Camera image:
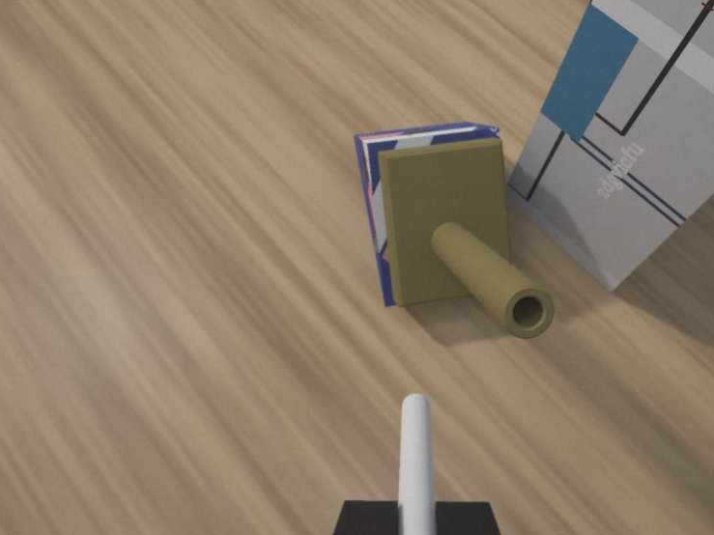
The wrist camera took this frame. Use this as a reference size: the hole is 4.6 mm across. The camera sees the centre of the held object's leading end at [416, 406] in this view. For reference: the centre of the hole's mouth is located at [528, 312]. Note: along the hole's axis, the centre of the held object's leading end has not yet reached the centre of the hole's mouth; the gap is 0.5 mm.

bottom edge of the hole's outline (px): [528, 328]
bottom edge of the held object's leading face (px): [416, 420]
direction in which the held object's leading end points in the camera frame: [0.03, -0.10, 0.99]
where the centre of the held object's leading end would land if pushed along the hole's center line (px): [415, 405]
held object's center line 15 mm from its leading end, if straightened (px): [440, 465]
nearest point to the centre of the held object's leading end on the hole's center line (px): [530, 314]

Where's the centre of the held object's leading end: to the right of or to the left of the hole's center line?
left

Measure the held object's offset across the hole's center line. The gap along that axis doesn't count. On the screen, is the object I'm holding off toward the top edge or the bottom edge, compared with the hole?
bottom

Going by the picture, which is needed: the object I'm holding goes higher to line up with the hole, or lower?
higher
